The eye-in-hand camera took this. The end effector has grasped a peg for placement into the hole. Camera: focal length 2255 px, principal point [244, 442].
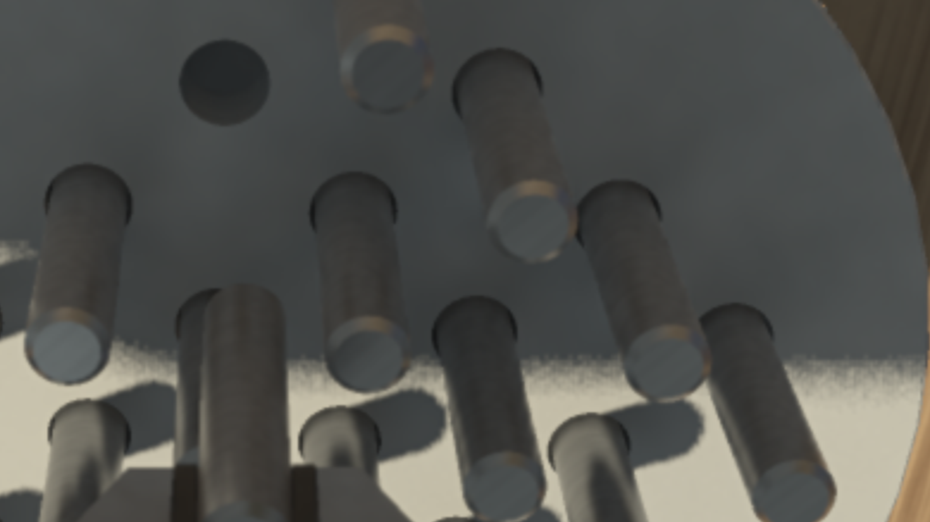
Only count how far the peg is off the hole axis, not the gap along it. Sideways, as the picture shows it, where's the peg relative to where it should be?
Too far right

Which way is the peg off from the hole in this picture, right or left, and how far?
Right, 1.6 mm

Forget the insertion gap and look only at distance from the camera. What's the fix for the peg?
Move it toward the camera.

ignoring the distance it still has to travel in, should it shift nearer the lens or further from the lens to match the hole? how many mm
nearer the lens, 12.3 mm
